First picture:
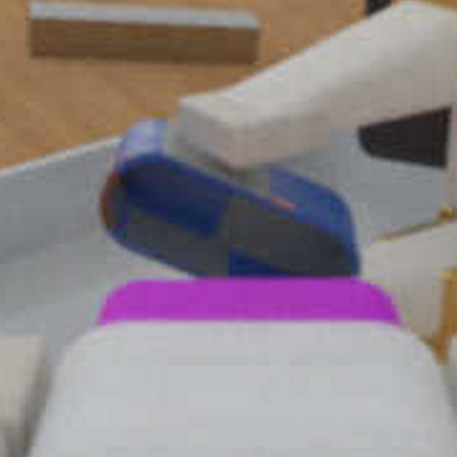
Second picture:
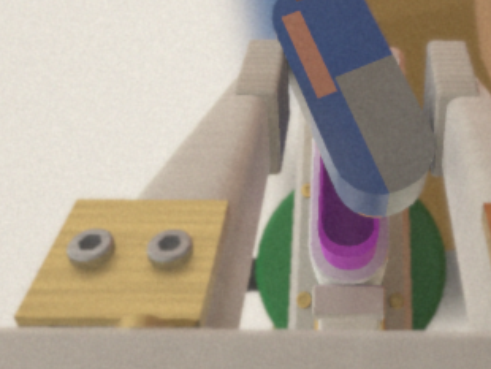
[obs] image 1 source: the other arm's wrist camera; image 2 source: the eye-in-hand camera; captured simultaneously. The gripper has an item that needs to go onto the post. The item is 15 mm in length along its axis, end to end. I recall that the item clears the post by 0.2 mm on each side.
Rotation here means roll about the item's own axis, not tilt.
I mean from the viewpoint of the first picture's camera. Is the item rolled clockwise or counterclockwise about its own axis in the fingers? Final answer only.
Clockwise

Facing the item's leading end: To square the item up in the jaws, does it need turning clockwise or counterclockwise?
Counterclockwise

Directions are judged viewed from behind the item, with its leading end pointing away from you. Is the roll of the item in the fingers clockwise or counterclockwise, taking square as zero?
Counterclockwise
